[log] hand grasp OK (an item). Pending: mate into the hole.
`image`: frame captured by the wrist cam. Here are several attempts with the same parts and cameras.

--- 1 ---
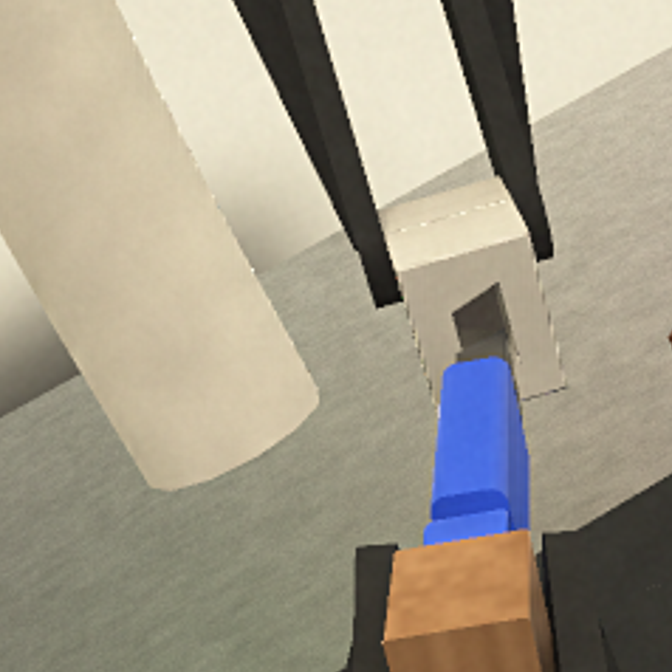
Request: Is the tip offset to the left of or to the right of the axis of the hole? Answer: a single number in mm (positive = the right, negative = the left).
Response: -1.5

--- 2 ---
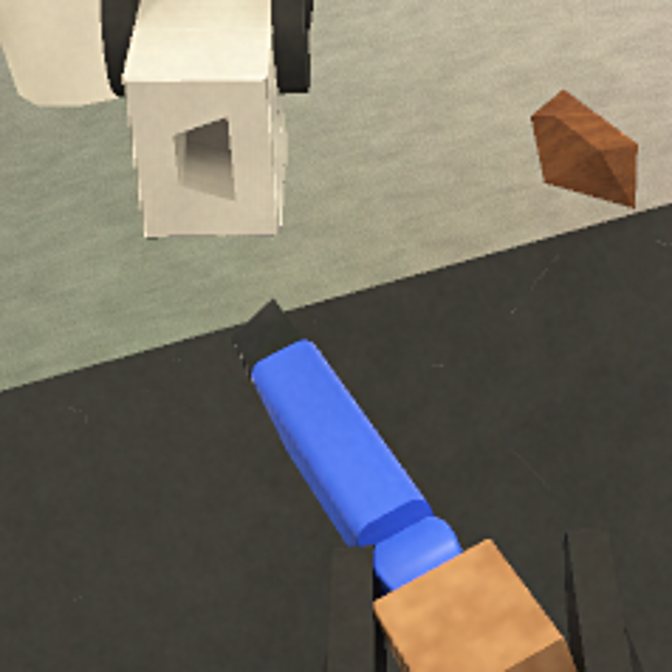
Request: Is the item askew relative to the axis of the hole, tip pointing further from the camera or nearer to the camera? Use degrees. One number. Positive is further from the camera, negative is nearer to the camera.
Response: 5.2
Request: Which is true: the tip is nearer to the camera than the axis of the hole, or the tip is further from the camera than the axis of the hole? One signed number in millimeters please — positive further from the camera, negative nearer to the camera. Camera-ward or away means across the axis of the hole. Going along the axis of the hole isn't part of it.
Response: 7.7
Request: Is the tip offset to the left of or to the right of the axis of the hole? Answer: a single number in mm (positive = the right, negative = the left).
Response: 9.2

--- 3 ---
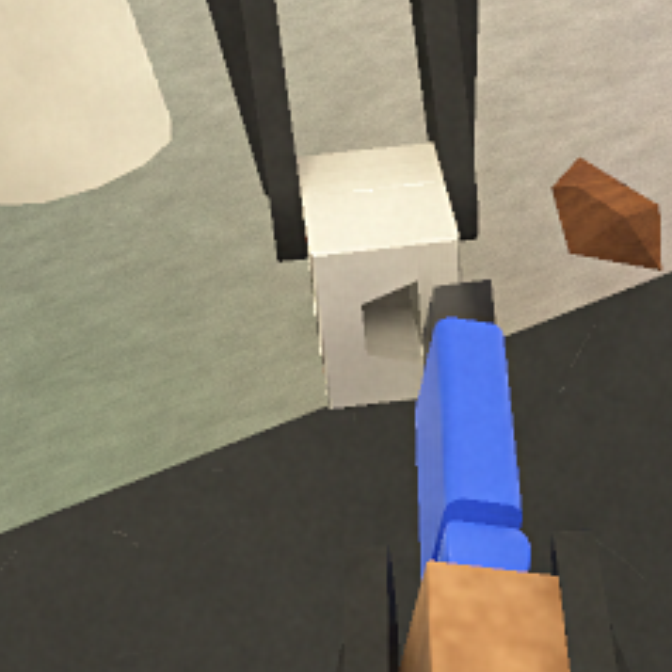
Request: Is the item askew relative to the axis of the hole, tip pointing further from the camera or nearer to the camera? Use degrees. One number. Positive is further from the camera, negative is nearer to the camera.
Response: -0.6
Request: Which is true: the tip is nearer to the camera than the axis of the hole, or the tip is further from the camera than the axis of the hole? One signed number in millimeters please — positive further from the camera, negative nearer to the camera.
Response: -1.4
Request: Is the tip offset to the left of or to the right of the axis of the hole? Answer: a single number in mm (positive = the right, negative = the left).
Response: 7.3

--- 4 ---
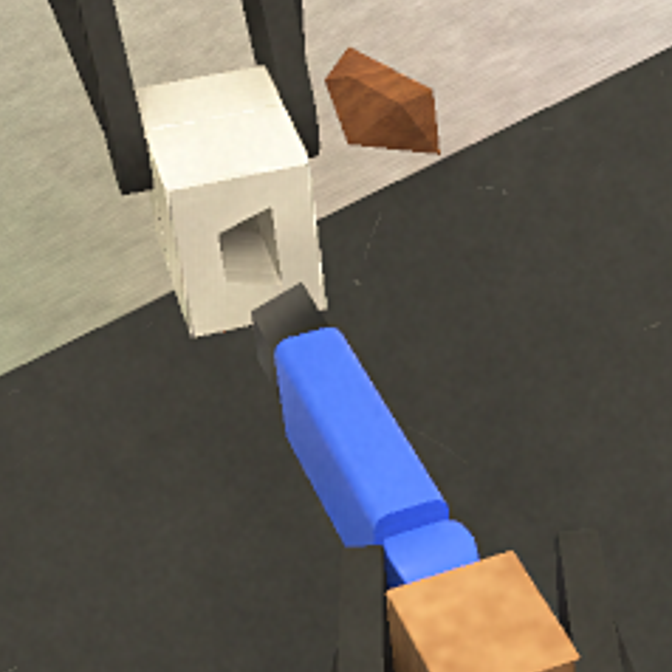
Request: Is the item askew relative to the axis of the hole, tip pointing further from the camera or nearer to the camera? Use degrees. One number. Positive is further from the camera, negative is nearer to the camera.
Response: 0.4
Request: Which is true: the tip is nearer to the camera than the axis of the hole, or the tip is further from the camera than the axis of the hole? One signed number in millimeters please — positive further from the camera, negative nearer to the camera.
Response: -0.1
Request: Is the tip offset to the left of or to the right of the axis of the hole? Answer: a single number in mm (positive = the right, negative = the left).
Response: 0.0

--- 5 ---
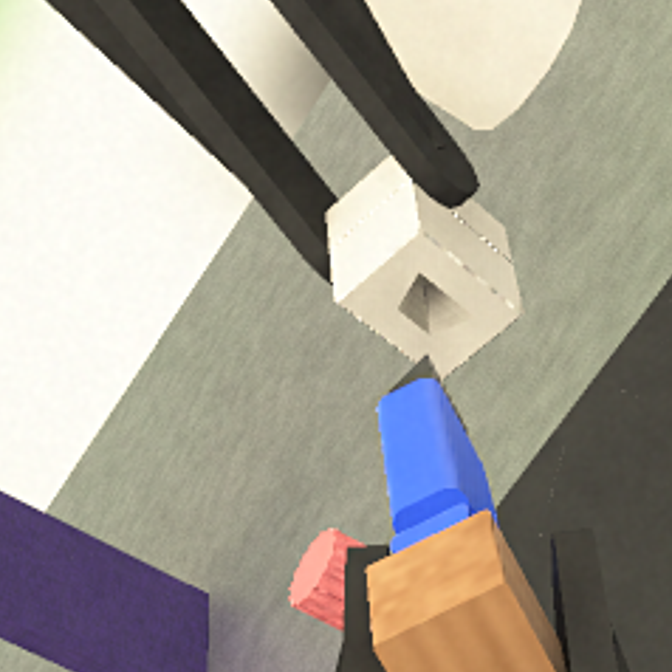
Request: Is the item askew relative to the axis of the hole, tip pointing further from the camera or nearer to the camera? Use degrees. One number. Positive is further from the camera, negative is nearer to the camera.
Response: 17.6
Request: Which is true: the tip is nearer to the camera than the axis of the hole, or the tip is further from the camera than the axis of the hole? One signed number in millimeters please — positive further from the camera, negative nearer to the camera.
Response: -19.3
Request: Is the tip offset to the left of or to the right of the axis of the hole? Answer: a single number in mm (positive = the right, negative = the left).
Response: -2.7
